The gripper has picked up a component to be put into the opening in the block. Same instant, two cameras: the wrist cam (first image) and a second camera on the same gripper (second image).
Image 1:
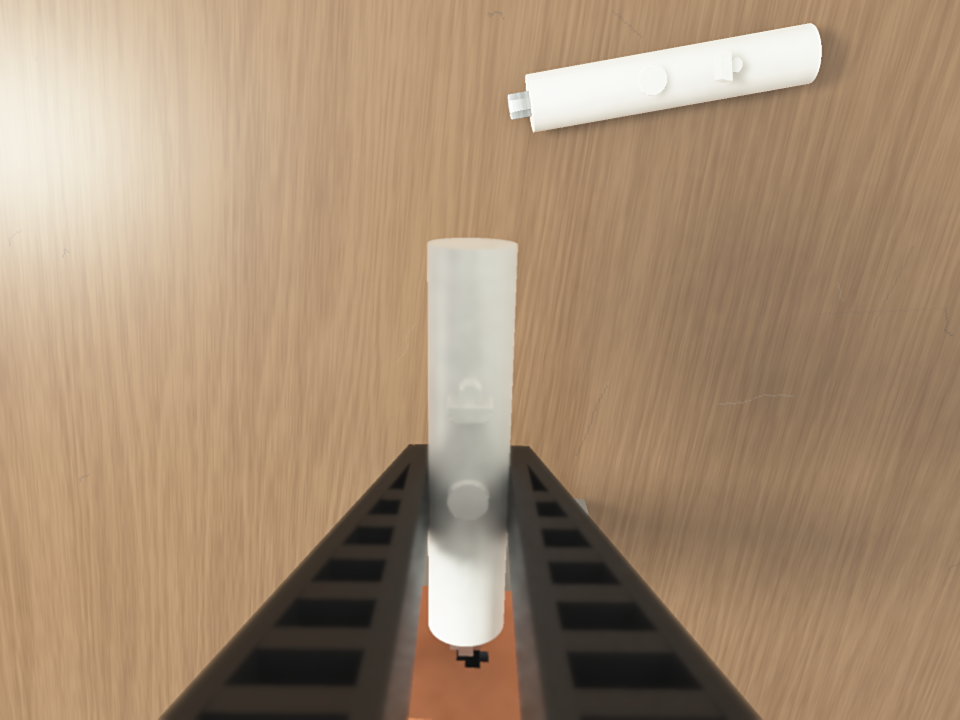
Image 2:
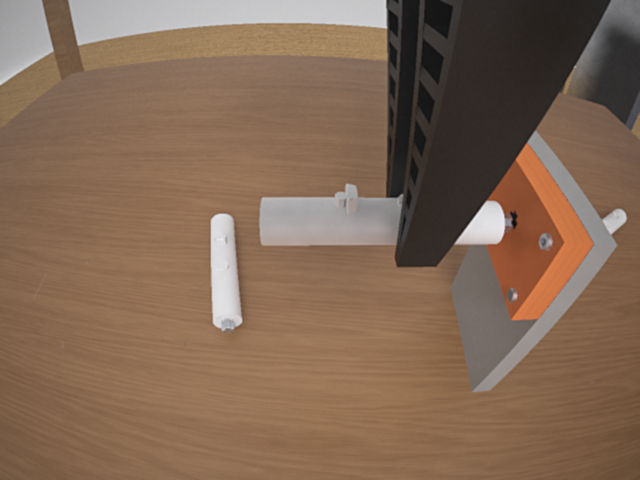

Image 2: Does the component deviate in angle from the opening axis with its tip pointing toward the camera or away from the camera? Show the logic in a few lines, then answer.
If it were straight, the component would be seen about 61° from end-on
It's seen about 58° from end-on
Its tail end leans 61 - 58 = 3° toward the camera, so its tip points away from the camera
=> Away
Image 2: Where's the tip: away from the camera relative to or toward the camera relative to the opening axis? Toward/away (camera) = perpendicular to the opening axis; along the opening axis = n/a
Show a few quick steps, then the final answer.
Image 2: tip at x=507, y=222, opening at x=512, y=220
Image 1: tip at x=465, y=644, opening at x=472, y=655
Let g be the gap along the axis, d the offset away from image 2's camera, and s the offset downward in image 2
s ≈ 0.9 mm
In image 2 it looks 1.5 mm out along the axis: 0.87 g + 0.5 d = 1.5
In image 1 it looks -1.4 mm across the axis (right is positive): 0.71 d - 0.71 s = -1.4
Solving: g = 2.3 mm, d = -1.1 mm
=> Toward
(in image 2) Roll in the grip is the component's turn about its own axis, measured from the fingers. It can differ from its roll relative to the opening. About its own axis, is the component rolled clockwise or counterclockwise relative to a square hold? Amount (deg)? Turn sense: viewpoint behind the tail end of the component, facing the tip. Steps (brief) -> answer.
Across its tip, its midline runs from x=504, y=229 to x=511, y=215
Square in the fingers, that would run from x=504, y=229 to x=511, y=215
So it's rolled about 0°
=> 0 degrees
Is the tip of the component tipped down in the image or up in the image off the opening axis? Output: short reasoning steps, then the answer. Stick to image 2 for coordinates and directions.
Tip at x=507, y=222
50 mm back along its center line: x=347, y=221
If it were straight, that would be at x=346, y=213
The difference has a component of 7.3 px down in the image
At about 3.62 px/mm, that's 7.3 / 3.62 = 2.0 mm
Its tail end leans asin(2.0 / 50) = 2° that way, so its tip points up in the image
=> Up
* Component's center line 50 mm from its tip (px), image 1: x=470, y=388
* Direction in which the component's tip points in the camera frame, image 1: [-0.02, 0.95, 0.30]
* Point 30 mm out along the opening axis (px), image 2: x=423, y=214
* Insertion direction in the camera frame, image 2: [1.00, 0.04, 0.00]
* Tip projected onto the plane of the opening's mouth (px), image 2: x=514, y=223
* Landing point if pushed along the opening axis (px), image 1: x=464, y=655
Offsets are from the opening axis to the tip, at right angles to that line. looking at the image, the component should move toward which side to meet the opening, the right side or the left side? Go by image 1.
the right side
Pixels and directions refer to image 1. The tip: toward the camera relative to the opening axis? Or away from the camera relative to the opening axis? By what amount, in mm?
Toward, 0.1 mm
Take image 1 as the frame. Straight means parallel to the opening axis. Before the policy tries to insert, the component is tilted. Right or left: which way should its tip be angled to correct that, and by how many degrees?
Left, 4 degrees
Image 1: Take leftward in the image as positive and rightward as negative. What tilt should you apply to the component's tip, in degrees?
4°
